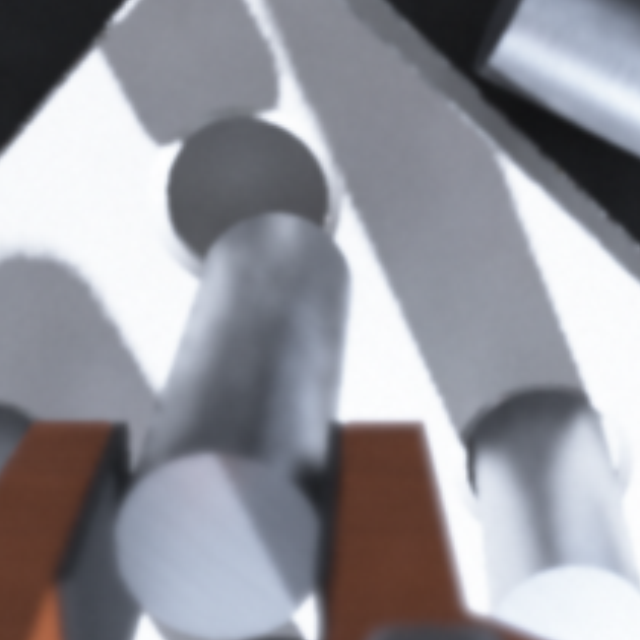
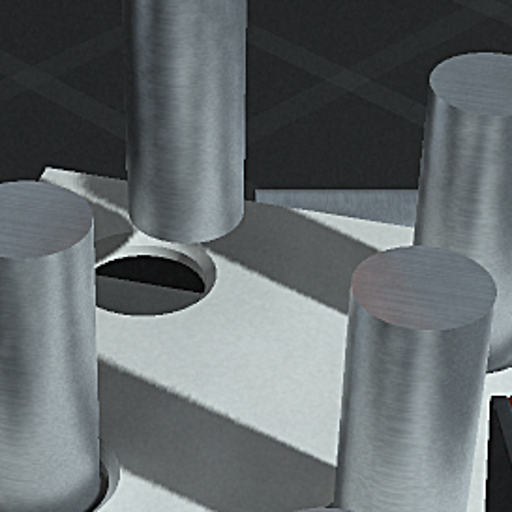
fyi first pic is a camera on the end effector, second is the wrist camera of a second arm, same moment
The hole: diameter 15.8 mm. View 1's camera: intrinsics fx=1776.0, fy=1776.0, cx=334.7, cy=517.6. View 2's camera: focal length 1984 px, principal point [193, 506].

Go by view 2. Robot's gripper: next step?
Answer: Shift the held part 5 mm left and 2 mm away from the camera. Then slide it straight in.
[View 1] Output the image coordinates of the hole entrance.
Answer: [245, 202]
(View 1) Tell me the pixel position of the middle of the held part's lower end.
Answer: [277, 287]
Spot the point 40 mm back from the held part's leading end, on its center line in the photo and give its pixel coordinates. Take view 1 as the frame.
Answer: [232, 488]
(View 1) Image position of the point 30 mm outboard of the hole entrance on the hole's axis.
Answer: [217, 319]
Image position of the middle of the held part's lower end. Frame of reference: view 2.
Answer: [186, 210]
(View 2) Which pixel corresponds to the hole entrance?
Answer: [143, 272]
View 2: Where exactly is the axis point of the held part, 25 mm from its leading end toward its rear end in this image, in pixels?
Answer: [184, 20]
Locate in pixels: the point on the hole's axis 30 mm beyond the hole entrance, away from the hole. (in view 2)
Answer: [142, 54]
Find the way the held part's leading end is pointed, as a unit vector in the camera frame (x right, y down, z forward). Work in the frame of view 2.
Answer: [0.00, 0.74, 0.67]
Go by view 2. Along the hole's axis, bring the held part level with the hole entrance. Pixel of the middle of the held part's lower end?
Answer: [185, 284]
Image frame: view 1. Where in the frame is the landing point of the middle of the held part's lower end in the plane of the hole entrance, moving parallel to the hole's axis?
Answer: [284, 248]
